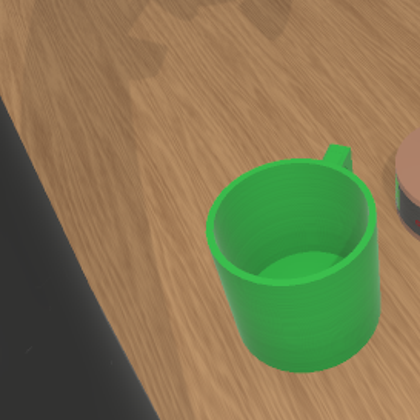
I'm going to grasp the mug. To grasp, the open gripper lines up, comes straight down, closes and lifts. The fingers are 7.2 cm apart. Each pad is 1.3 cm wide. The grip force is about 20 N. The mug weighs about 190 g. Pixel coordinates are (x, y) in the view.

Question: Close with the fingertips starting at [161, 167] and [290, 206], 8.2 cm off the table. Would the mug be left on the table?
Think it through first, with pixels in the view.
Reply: Way in: clear.
Between the pads: nothing. They close 0.6 cm short of it.
Answer: Yes.
